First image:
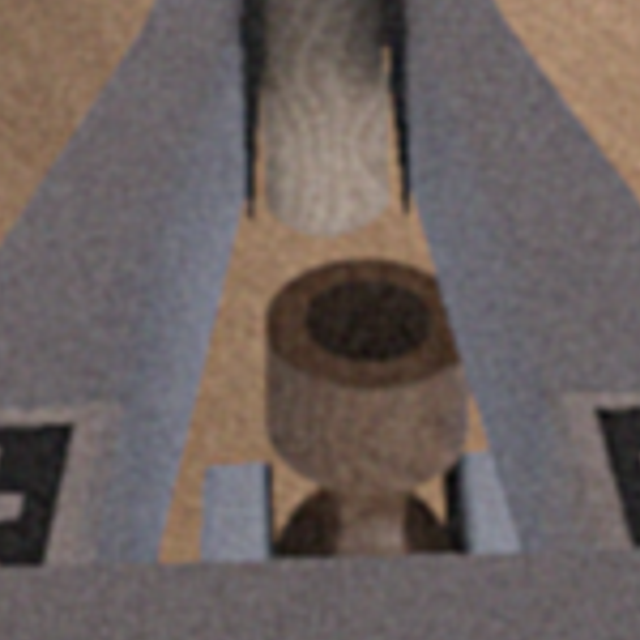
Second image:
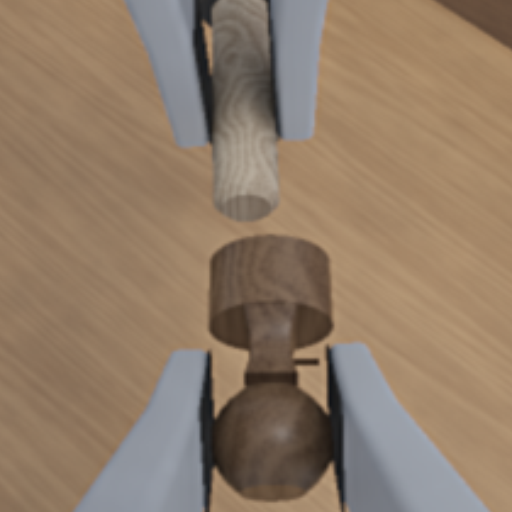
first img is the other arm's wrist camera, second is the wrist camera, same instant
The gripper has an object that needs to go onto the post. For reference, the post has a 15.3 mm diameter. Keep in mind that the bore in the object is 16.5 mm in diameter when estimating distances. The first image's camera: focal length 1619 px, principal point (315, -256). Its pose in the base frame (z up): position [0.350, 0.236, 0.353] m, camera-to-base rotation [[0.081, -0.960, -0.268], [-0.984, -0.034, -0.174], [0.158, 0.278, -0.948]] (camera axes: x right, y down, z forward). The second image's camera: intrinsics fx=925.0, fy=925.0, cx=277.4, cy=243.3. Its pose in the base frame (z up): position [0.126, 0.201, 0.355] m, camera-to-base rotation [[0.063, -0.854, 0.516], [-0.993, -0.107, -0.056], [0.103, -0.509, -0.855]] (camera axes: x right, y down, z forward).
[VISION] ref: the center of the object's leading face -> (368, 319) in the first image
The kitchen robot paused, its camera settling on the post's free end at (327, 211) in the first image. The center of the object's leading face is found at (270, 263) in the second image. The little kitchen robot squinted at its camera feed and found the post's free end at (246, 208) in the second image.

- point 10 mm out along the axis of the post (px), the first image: (329, 281)
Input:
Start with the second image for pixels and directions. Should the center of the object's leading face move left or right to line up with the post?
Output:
left
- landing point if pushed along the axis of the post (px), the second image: (267, 206)
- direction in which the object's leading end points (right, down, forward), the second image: [-0.02, -0.87, 0.49]
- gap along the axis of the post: 15.2 mm
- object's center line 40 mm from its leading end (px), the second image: (272, 443)
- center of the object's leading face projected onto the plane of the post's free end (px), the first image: (366, 212)
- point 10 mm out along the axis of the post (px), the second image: (247, 245)
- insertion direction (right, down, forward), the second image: [-0.04, -0.85, 0.53]
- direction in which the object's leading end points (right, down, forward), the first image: [0.00, -0.95, -0.30]
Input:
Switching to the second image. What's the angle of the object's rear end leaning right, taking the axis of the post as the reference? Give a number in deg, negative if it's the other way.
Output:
-1
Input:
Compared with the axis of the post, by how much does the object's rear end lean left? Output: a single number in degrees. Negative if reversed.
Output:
1
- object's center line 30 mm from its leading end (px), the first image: (365, 511)
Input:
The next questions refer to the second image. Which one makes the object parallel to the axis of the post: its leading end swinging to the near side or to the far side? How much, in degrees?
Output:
far side, 2°
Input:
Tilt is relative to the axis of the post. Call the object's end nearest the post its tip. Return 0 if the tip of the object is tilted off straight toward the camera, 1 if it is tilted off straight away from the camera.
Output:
0
